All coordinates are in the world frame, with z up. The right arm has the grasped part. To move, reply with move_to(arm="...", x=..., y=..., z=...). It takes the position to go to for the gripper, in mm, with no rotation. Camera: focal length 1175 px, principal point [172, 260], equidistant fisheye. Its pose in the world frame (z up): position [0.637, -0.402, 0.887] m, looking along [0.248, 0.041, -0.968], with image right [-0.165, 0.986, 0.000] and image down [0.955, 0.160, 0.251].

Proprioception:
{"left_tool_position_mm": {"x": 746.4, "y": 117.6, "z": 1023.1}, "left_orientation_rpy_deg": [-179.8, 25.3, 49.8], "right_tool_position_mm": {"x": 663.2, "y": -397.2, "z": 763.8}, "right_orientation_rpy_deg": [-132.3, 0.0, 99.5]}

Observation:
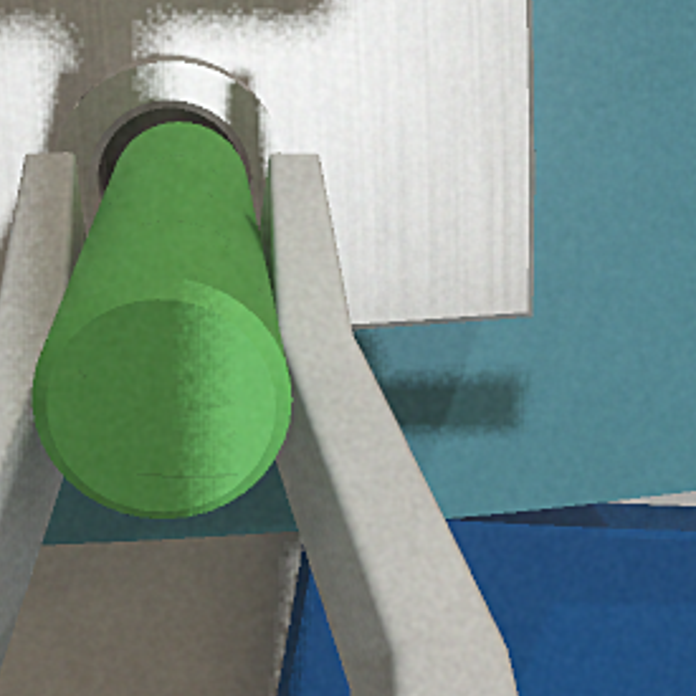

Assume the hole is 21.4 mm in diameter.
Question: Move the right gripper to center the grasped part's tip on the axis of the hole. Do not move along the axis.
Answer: move_to(arm="right", x=663.7, y=-398.6, z=763.8)
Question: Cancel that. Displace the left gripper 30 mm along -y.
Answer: move_to(arm="left", x=746.4, y=87.6, z=1023.1)
